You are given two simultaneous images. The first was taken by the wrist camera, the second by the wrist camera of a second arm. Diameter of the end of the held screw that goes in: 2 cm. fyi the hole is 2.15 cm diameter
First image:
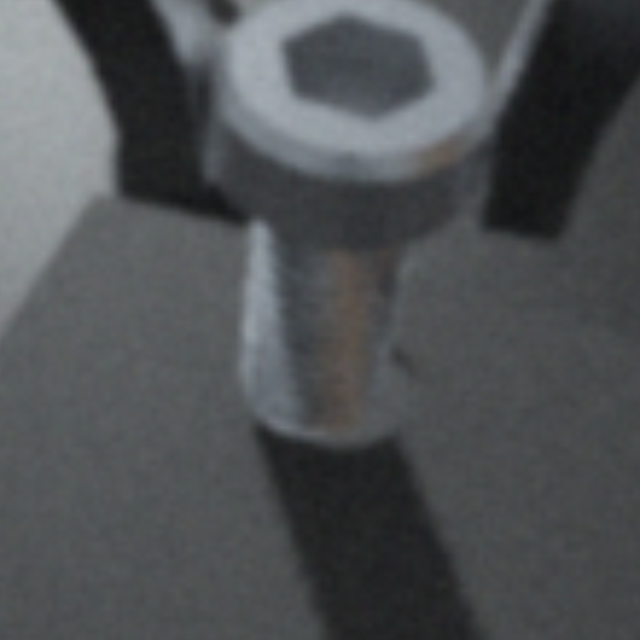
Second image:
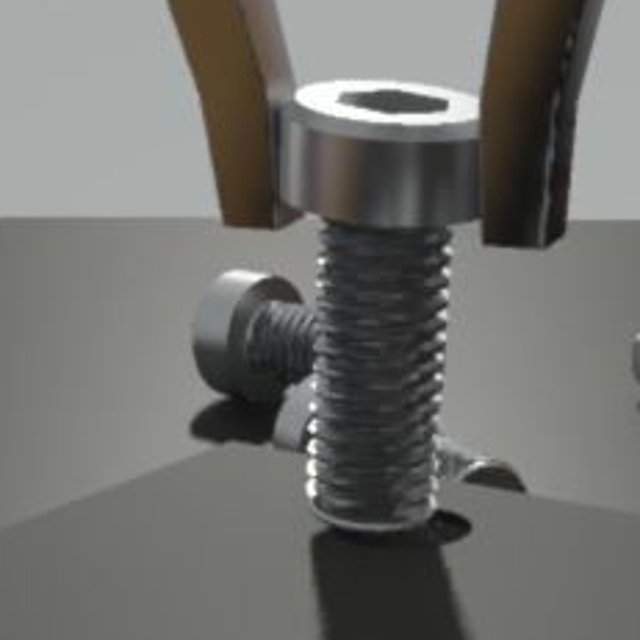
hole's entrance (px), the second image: (402, 527)
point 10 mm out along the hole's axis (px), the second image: (402, 464)
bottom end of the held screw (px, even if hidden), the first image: (311, 383)
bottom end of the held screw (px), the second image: (371, 511)
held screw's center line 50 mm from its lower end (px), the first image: (347, 137)
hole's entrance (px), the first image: (343, 386)
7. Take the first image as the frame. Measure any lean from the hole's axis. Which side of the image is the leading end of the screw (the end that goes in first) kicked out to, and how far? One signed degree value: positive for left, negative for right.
5°
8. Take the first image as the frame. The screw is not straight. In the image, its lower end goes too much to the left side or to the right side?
left
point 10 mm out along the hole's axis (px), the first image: (344, 342)
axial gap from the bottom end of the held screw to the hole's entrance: 2.7 mm
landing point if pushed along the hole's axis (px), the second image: (371, 528)
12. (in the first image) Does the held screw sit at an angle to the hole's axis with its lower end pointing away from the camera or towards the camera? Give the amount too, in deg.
away, 4 degrees
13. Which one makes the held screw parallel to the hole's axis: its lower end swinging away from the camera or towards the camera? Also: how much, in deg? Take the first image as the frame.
towards, 4 degrees
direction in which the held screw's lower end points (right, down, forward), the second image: [-0.07, 0.88, 0.47]
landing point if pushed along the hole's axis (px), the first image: (311, 394)
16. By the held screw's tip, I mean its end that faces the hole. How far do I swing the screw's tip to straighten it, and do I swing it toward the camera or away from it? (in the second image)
5°, toward the camera
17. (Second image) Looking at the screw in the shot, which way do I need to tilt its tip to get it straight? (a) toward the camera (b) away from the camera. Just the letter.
a
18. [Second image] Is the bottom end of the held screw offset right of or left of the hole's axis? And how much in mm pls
left, 4.8 mm
